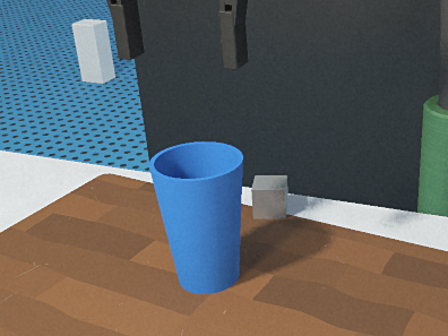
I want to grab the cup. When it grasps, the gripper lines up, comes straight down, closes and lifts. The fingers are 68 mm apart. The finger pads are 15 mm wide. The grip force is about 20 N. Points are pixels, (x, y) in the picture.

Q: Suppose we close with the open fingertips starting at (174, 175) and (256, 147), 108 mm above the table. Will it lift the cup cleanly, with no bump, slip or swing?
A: No
